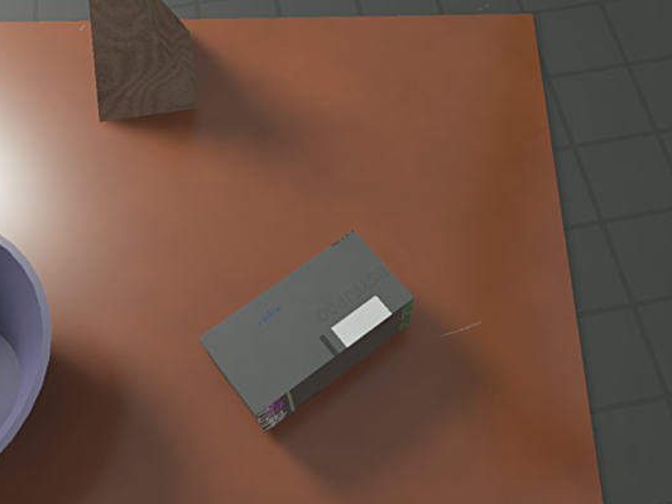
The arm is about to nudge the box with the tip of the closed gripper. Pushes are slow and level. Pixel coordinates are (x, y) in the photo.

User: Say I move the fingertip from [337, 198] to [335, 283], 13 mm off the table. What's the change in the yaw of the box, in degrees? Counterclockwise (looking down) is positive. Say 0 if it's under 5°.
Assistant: -16
